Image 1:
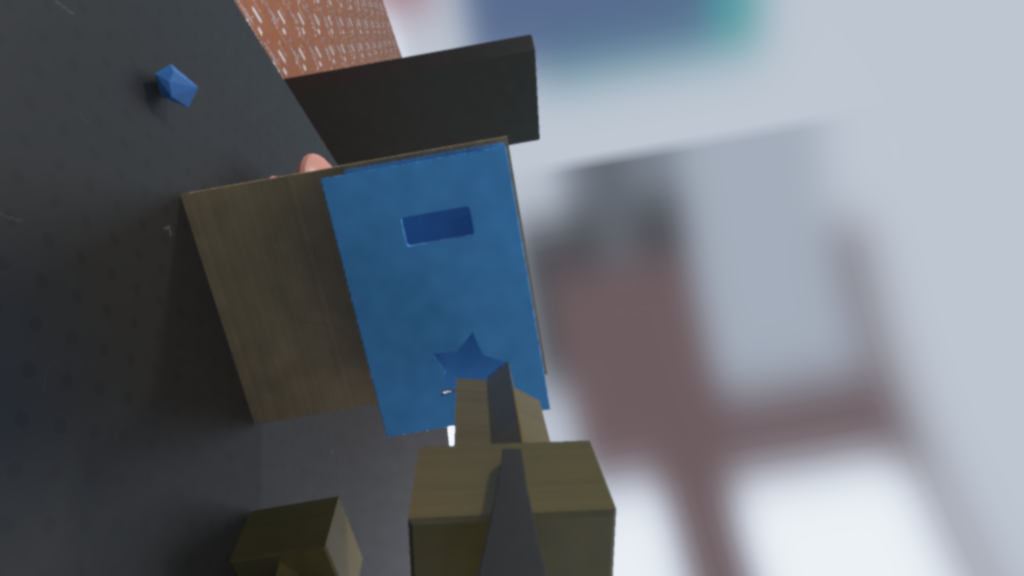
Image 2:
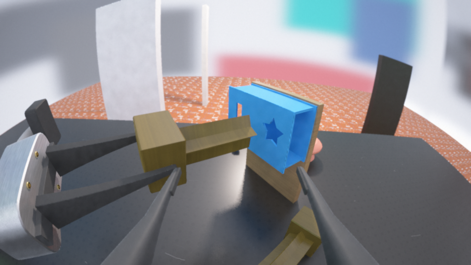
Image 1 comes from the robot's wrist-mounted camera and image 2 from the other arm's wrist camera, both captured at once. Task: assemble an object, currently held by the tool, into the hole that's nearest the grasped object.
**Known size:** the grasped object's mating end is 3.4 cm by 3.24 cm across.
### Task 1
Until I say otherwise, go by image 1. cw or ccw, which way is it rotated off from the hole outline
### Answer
cw
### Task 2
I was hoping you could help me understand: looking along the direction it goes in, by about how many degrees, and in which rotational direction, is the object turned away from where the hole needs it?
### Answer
10° clockwise
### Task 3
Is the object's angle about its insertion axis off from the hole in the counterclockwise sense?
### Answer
No.
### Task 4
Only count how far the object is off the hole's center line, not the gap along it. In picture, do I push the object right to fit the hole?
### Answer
No
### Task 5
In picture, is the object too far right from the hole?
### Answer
Yes
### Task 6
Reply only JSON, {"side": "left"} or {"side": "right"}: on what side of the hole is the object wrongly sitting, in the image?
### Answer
{"side": "right"}
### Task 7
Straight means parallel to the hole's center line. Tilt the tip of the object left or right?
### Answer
Right
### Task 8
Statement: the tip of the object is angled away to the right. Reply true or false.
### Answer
false
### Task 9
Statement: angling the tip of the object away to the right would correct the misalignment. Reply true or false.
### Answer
true
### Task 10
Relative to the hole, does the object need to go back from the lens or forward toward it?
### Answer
Back from the lens, 3.3 mm.
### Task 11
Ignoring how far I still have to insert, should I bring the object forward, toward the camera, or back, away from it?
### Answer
I should bring it back.
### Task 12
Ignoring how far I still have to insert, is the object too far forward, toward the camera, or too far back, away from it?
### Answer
It's too far forward.
